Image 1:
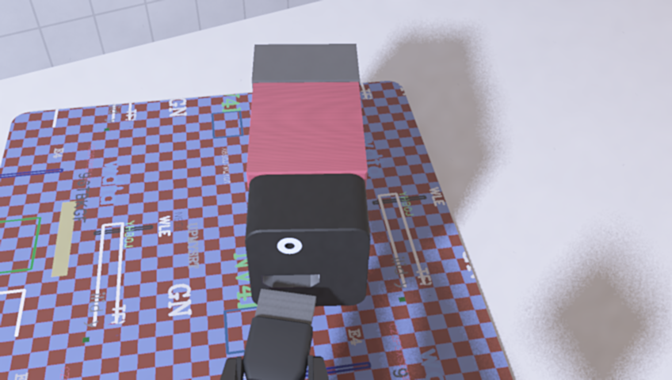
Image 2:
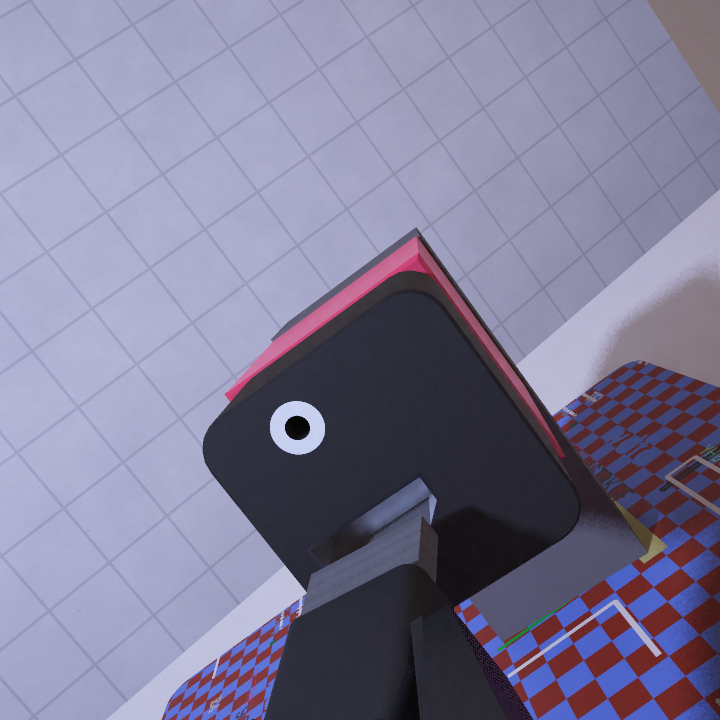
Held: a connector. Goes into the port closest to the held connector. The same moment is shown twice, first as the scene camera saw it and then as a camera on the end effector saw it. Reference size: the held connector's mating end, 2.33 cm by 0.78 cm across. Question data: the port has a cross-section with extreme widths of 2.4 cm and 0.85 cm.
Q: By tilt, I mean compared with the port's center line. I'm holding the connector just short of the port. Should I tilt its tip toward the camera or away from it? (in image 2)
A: Away from the camera.
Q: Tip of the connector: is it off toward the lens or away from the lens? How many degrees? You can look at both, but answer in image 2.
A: Toward the lens, 13°
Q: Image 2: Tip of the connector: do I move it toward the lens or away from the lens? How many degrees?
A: Away from the lens, 13°
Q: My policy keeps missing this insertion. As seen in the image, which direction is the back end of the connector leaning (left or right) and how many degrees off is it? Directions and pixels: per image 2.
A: Left, 2 degrees
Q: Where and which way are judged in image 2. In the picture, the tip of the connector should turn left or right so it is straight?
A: left
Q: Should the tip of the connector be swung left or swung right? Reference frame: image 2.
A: It should be swung left.
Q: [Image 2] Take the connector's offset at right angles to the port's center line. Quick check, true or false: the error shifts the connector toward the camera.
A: False
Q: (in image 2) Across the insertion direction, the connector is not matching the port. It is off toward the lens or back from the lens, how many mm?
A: Back from the lens, 2.2 mm.
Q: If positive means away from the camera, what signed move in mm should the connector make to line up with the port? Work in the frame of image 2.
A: -2.2 mm
